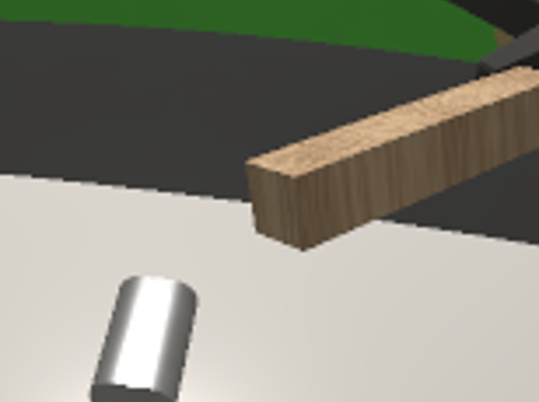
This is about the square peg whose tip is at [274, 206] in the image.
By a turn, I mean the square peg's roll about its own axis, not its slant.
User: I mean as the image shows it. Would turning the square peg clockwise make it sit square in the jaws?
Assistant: yes

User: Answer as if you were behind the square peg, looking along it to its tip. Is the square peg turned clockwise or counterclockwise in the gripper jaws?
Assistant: clockwise

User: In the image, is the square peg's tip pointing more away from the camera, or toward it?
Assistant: toward

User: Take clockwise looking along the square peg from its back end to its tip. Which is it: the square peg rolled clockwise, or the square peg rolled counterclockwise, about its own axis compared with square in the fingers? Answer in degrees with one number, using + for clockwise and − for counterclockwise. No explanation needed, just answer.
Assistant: +20
